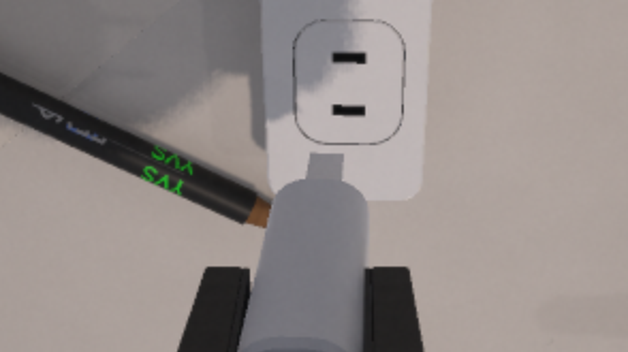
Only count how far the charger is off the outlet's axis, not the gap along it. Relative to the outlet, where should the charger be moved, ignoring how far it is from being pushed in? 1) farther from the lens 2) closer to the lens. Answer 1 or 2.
2
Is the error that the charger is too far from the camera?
Yes
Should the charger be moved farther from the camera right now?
No
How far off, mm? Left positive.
3.5 mm
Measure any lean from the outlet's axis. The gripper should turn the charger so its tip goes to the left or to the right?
So the tip goes to the left.
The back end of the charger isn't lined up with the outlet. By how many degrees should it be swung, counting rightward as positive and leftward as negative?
+2°
